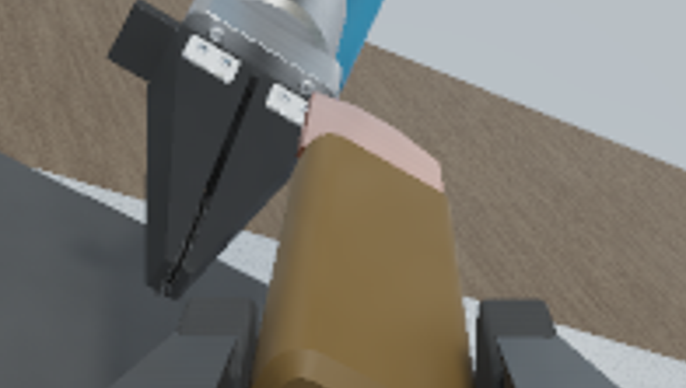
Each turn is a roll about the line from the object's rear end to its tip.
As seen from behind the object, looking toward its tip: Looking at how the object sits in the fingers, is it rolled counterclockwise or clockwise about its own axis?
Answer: Clockwise
